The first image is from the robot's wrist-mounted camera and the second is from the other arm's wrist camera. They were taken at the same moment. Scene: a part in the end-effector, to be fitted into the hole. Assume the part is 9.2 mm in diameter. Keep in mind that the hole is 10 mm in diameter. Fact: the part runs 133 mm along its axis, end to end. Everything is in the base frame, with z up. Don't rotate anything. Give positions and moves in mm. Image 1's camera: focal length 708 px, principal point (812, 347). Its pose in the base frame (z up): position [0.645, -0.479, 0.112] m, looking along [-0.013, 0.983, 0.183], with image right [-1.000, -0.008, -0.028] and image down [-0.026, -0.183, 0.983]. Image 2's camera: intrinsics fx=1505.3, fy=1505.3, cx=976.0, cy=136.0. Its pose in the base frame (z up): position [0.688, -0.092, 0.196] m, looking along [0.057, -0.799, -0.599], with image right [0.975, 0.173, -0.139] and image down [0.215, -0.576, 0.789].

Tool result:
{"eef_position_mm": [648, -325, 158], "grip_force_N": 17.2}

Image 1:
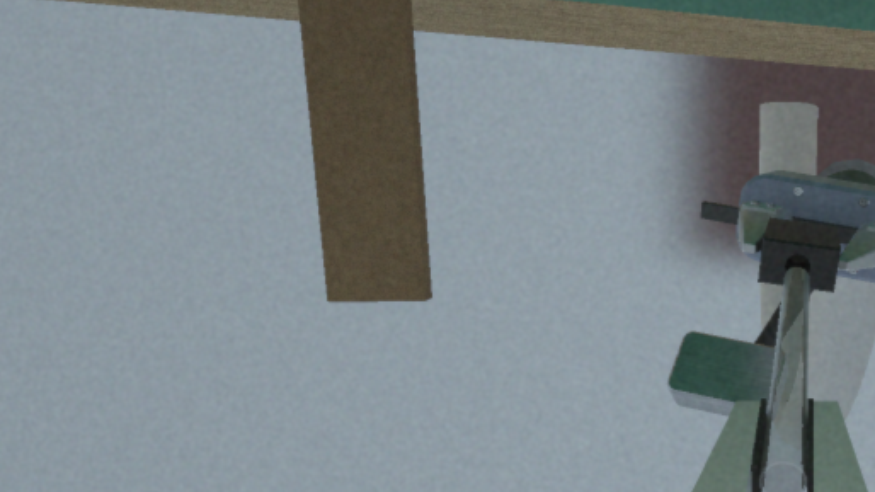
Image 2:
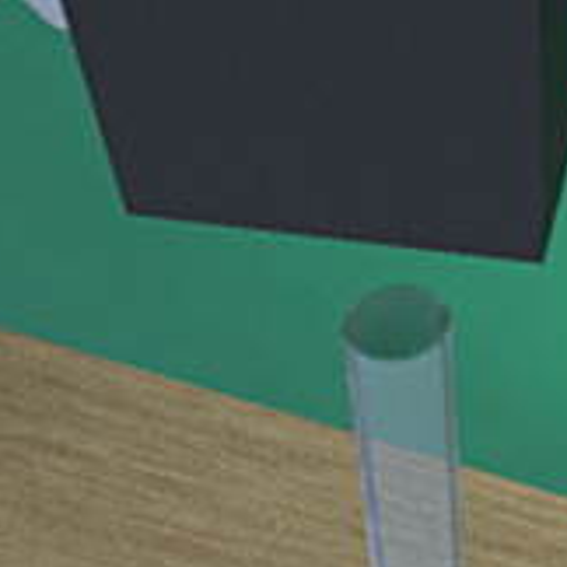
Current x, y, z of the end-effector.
[648, -325, 158]

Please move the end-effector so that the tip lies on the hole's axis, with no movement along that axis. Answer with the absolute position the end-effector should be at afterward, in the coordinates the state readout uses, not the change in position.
[648, -325, 158]
